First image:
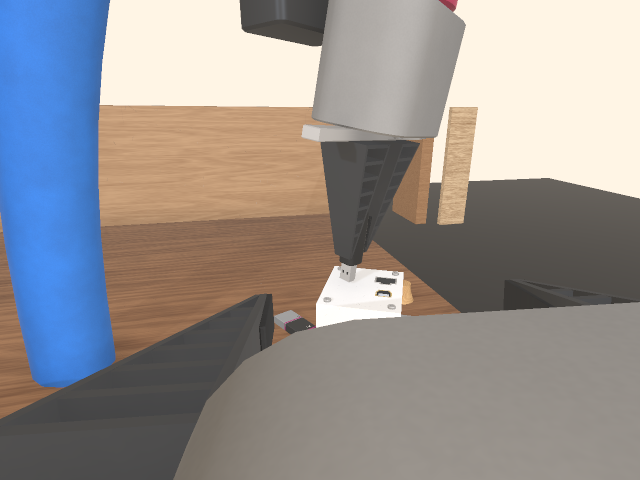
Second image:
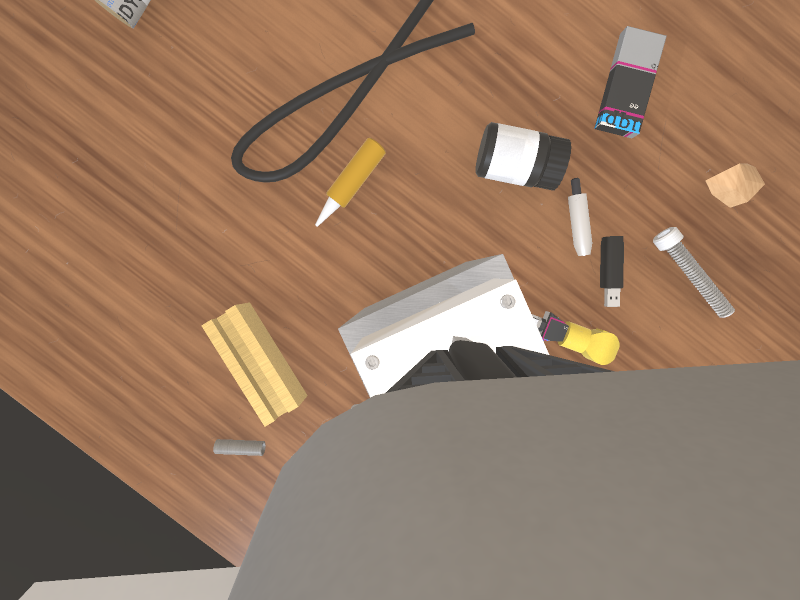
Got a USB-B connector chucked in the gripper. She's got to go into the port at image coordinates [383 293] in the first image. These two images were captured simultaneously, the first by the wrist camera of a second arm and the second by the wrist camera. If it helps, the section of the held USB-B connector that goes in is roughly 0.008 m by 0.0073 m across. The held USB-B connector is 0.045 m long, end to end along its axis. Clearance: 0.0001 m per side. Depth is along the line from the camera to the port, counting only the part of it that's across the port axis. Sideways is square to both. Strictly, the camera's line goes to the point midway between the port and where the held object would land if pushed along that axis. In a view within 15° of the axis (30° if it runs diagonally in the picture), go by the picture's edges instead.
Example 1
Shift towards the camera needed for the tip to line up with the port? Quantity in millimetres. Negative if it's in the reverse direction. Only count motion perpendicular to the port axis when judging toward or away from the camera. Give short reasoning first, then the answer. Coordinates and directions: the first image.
The first image: tip at x=347, y=279, port at x=383, y=293
The second image: tip at x=461, y=349, port at x=459, y=426
Let g be the gap along the axis, d the offset away from the first image's camera, and s the offset to the right in the first image
s ≈ -22.8 mm
In the first image it looks 7.3 mm out along the axis: 0.9 g + 0.43 d + 0.02 s = 7.3
In the second image it looks 9.0 mm across the axis (right is positive): 0.98 d + 0.18 s = 9.0
Solving: g = 2.2 mm, d = 13.4 mm
Answer: 13.4

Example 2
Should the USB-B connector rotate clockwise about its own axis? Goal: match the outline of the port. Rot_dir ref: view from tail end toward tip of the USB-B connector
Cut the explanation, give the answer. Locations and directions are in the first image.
no

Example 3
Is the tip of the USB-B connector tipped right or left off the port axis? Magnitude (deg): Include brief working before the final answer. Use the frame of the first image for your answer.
Tip at x=347, y=279
10 mm back along its center line: x=349, y=264
If it were straight, that would be at x=348, y=264
The difference has a component of 1.6 px right
At about 1.57 px/mm, that's 1.6 / 1.57 = 1.0 mm
Its tail end leans asin(1.0 / 10) = 6° that way, so its tip points left
Answer: 6 degrees left
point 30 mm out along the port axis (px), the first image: x=386, y=247
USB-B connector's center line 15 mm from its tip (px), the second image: x=470, y=362
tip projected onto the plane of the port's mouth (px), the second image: x=461, y=347
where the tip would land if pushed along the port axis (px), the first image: x=347, y=282
